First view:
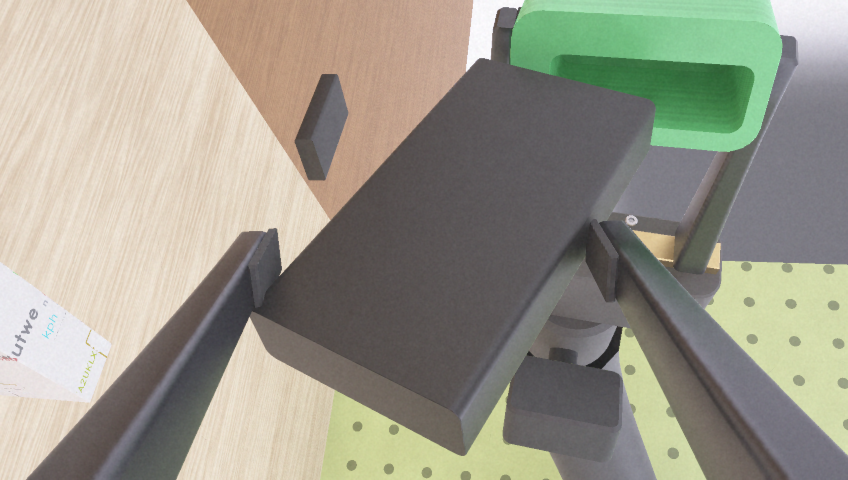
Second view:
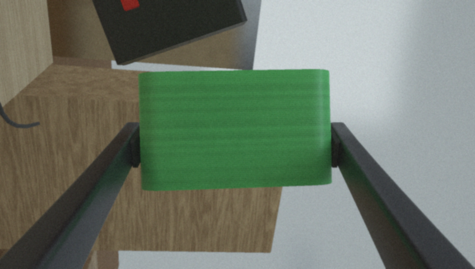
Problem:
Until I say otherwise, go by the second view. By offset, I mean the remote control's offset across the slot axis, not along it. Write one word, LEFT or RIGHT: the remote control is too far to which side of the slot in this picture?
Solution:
LEFT

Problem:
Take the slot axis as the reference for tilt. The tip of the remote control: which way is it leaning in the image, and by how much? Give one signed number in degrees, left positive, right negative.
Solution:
-18°

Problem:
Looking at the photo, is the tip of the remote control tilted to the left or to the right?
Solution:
To the right.

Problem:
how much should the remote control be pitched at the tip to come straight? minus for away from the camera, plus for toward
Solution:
+9°

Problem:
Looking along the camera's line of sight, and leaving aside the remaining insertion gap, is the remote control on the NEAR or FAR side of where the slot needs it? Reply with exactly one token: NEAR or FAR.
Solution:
FAR

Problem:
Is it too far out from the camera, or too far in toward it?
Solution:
Too far out from the camera, 1.6 mm.

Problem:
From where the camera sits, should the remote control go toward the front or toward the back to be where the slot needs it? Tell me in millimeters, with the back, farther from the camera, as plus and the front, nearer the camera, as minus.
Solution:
-1.6 mm
